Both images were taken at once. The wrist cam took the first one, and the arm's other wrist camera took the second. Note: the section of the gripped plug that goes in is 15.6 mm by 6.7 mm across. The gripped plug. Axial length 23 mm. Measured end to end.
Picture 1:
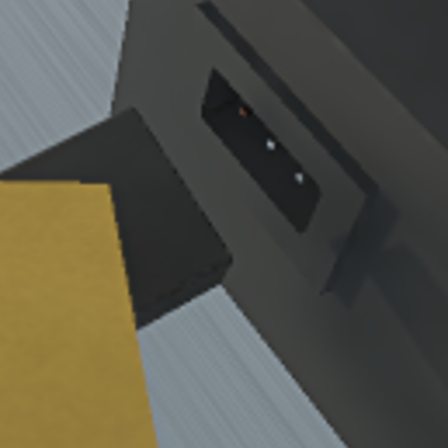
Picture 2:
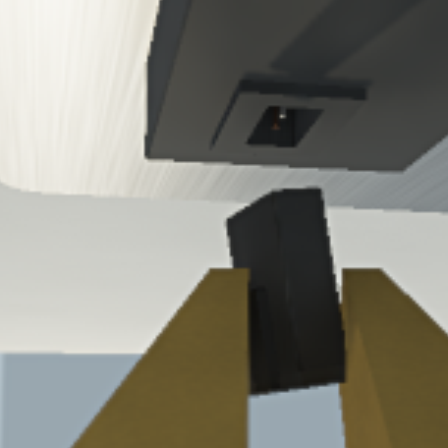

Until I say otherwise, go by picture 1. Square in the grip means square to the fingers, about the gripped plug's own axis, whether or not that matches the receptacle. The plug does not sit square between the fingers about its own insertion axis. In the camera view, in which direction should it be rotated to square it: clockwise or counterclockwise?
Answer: Counterclockwise
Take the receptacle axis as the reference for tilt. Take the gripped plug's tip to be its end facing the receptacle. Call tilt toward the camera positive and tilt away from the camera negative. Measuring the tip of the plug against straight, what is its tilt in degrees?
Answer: +8°
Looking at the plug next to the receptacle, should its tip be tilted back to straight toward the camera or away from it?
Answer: Its tip should be tilted back away from the camera.
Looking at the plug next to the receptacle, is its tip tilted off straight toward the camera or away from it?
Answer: Its tip is tilted off toward the camera.
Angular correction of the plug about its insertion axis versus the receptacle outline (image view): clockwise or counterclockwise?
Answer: counterclockwise
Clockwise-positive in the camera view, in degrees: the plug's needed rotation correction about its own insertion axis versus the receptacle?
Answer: -12°
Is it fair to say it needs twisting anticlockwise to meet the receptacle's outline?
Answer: Yes
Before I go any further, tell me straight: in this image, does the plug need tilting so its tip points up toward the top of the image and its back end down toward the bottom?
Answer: No
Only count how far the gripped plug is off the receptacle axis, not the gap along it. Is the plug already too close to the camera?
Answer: Yes
